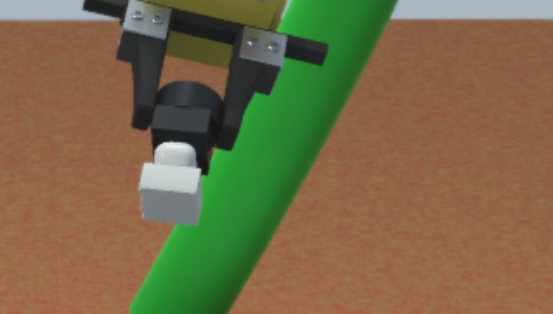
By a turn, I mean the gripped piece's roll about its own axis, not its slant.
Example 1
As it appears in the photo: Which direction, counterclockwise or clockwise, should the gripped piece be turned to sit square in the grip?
Clockwise

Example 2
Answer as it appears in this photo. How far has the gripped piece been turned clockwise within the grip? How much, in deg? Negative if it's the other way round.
-14

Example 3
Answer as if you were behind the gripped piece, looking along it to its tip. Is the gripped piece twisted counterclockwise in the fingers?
No
